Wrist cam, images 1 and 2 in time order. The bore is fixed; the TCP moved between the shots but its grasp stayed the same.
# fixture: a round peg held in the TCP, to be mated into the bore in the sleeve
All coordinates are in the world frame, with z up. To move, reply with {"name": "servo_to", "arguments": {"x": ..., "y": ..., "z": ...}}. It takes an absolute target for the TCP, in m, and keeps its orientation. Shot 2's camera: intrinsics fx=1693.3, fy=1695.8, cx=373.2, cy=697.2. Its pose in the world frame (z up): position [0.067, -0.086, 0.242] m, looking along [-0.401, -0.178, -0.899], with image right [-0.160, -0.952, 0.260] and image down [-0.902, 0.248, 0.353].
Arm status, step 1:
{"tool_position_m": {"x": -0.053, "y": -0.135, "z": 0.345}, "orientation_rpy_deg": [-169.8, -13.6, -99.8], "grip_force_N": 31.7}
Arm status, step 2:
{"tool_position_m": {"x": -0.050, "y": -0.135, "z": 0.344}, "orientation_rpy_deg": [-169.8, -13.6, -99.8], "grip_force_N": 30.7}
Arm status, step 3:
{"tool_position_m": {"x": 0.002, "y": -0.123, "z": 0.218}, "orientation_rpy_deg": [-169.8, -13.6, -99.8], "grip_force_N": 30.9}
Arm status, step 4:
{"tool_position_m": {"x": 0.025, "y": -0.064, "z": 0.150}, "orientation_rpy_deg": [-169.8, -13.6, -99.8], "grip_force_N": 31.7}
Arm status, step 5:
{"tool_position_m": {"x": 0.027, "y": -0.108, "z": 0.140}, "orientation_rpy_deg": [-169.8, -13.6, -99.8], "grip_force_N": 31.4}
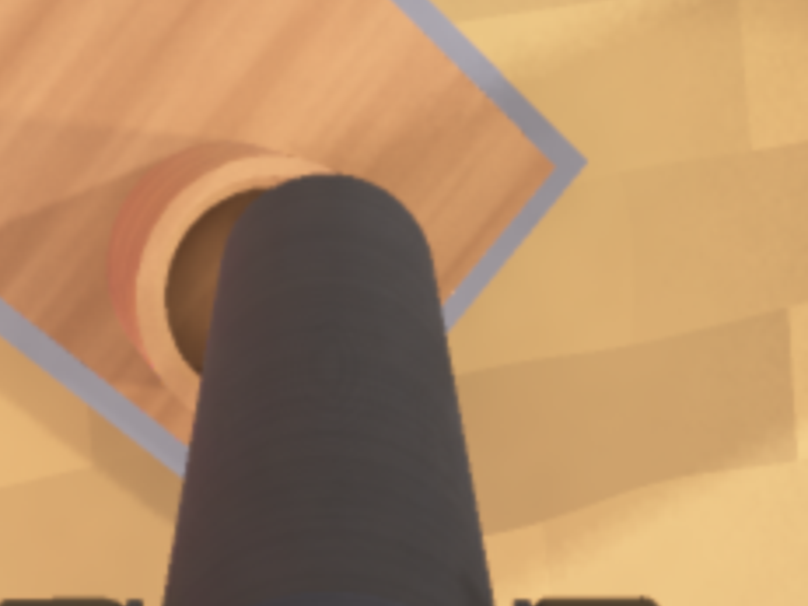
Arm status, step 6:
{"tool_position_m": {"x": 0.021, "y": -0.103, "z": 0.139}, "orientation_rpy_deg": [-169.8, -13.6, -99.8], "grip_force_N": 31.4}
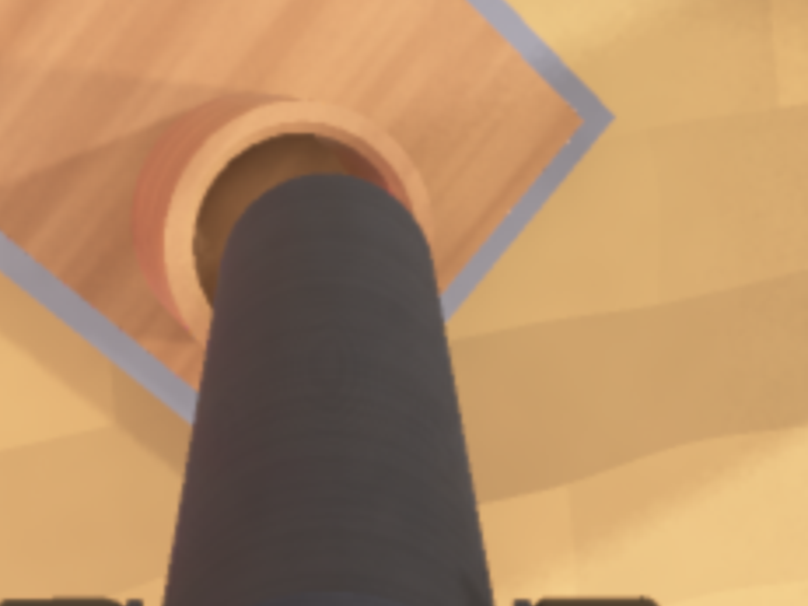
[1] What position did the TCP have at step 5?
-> {"x": 0.027, "y": -0.108, "z": 0.140}

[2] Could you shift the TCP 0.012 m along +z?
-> {"name": "servo_to", "arguments": {"x": 0.021, "y": -0.103, "z": 0.151}}

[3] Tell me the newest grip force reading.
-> 31.4 N
